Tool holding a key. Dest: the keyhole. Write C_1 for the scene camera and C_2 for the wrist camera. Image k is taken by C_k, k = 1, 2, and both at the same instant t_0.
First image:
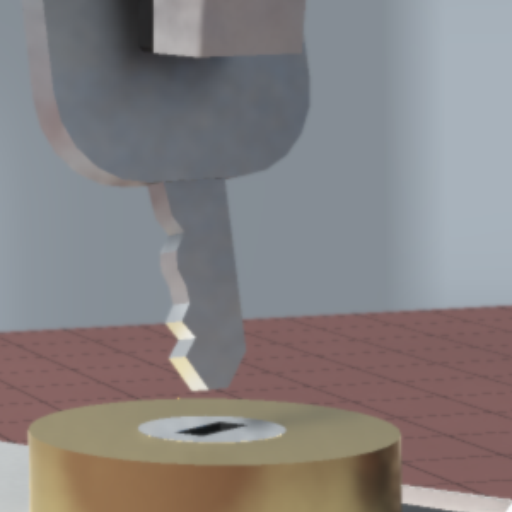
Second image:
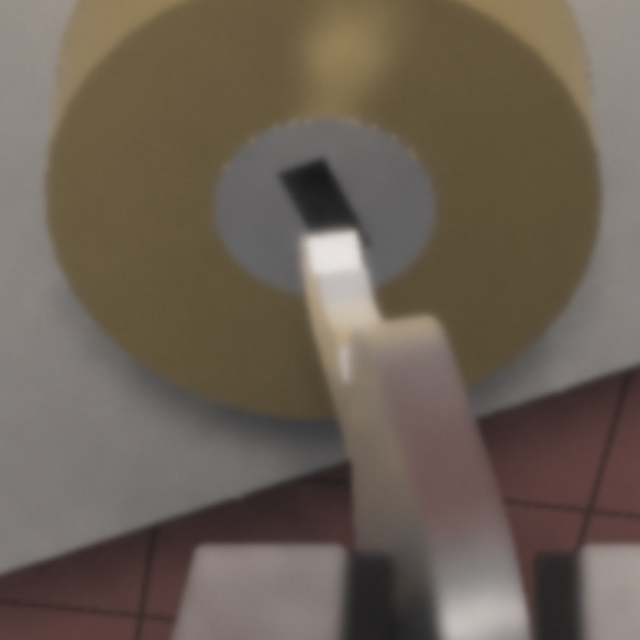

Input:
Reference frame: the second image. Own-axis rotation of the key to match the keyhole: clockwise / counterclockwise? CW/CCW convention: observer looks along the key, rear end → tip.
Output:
Counterclockwise
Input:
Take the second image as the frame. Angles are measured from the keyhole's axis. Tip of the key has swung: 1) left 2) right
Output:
1
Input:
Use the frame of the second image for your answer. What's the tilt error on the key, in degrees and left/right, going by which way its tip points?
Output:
10° left
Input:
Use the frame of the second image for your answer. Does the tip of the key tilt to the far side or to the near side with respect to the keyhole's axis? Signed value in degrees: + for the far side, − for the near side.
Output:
+1
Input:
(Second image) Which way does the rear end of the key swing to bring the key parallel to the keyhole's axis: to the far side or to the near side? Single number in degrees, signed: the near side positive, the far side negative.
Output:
-1
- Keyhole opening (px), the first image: (211, 429)
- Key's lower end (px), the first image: (209, 389)
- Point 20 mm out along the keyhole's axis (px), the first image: (207, 199)
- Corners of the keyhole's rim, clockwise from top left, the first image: (174, 432), (220, 421), (248, 425), (202, 436)
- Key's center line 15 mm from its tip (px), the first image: (189, 217)
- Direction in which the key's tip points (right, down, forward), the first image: [0.10, 0.99, -0.11]
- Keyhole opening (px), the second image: (325, 209)
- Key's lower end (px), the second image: (324, 245)
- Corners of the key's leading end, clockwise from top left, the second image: (300, 234), (346, 228), (348, 256), (301, 263)
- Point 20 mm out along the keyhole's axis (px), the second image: (325, 442)
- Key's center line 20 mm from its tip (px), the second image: (393, 478)
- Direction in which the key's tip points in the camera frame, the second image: [-0.22, -0.67, 0.71]
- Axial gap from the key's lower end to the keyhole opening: 3.5 mm
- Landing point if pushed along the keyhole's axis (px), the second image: (324, 207)
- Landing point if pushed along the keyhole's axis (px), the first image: (210, 429)
